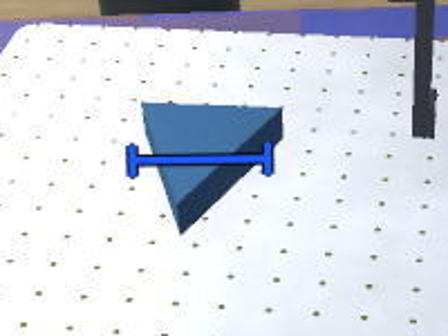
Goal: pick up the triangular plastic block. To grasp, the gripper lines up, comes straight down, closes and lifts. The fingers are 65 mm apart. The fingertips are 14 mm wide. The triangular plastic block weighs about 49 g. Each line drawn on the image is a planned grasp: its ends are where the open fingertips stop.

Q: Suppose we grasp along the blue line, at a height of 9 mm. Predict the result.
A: It's held firmly, and lifts cleanly.
